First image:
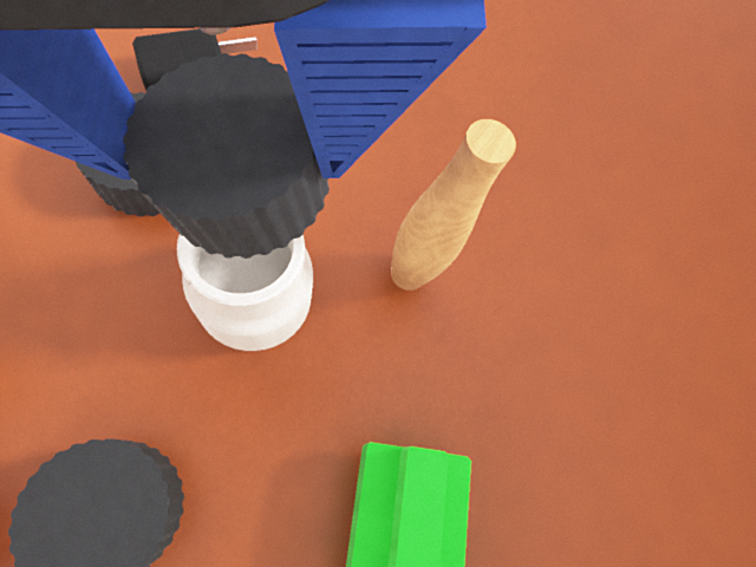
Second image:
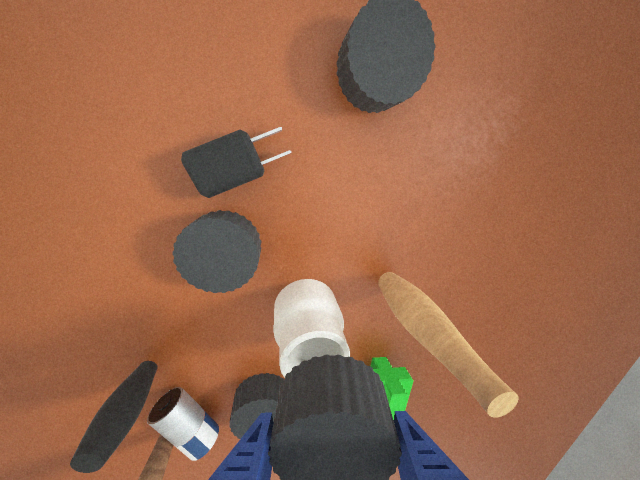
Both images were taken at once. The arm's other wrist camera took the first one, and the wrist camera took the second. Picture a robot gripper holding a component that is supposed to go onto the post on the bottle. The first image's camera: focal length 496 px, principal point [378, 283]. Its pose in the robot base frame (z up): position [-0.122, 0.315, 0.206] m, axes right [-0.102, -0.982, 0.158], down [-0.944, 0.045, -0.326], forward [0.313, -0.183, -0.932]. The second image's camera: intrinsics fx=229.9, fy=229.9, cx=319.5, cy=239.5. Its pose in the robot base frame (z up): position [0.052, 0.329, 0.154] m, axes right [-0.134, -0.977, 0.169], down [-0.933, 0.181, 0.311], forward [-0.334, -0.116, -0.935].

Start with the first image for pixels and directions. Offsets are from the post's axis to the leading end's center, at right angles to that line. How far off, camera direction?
6.8 mm too far from the camera.
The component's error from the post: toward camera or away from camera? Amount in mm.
Away from camera, 6.8 mm.
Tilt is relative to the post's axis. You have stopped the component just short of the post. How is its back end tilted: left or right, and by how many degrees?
Left, 10°
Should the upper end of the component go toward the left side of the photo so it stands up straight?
No
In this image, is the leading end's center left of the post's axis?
No
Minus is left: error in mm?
5.3 mm
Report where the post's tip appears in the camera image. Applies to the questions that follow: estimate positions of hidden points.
[241, 245]
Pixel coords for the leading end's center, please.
[247, 181]
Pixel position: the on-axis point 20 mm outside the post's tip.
[235, 217]
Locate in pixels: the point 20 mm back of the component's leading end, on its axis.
[225, 138]
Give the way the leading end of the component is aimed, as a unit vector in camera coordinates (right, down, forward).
[0.02, 0.33, 0.94]
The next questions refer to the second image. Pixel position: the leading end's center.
[331, 395]
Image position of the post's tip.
[315, 361]
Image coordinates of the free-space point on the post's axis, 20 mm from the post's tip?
[322, 395]
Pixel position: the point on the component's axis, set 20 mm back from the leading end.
[334, 448]
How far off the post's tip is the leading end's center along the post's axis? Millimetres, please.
27.1 mm
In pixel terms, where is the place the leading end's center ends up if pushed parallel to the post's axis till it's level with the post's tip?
[321, 349]
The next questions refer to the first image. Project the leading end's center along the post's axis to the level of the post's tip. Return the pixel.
[254, 223]
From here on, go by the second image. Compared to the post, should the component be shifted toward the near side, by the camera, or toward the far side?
Toward the far side, 7.5 mm.
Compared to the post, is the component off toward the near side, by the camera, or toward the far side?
Toward the near side, 7.5 mm.
